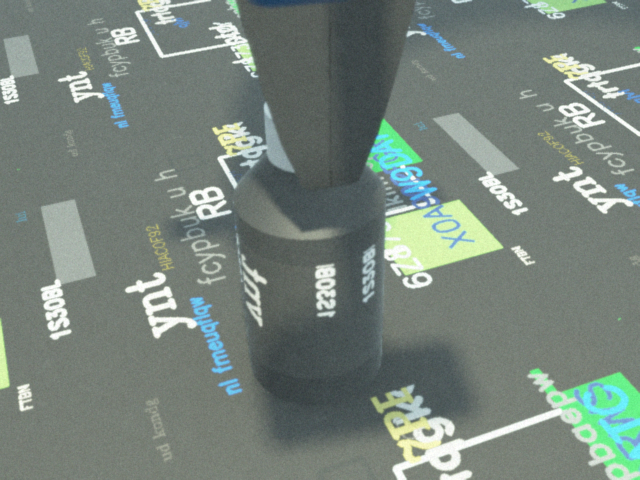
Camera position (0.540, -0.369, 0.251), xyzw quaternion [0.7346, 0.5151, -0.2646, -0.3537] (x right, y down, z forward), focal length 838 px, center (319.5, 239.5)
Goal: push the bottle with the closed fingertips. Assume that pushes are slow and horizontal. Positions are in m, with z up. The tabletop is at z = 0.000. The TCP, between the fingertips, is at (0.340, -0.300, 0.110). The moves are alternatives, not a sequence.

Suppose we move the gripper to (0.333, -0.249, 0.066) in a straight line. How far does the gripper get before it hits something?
All the way

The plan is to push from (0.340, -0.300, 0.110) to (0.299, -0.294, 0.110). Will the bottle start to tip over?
Yes

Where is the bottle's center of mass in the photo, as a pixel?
(312, 264)
